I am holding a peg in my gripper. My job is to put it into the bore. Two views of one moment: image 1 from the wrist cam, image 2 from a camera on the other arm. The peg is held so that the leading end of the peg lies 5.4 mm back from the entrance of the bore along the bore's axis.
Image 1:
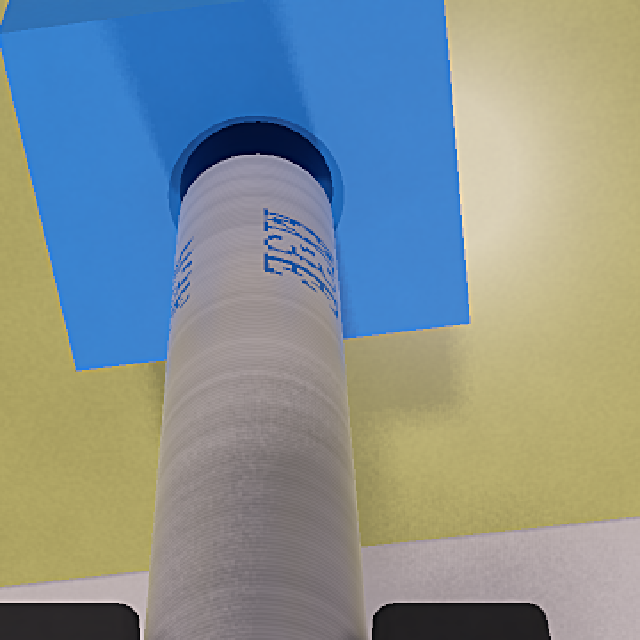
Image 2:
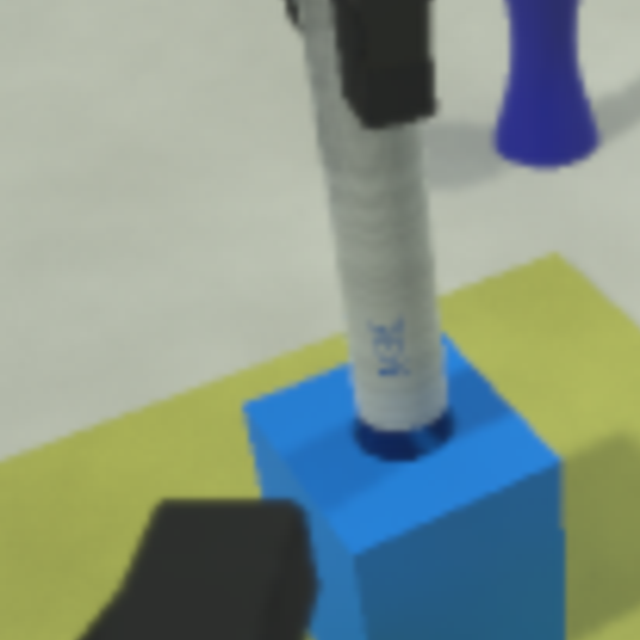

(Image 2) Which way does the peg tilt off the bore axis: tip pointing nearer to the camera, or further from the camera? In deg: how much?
0°
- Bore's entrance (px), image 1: [256, 197]
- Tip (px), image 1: [255, 225]
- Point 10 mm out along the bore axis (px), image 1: [256, 249]
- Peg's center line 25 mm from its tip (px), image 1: [255, 375]
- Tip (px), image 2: [401, 400]
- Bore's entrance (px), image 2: [404, 426]
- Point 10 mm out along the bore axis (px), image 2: [398, 377]
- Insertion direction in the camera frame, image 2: [-0.02, 0.77, 0.63]
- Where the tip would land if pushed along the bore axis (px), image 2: [404, 426]
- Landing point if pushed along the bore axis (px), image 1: [255, 198]
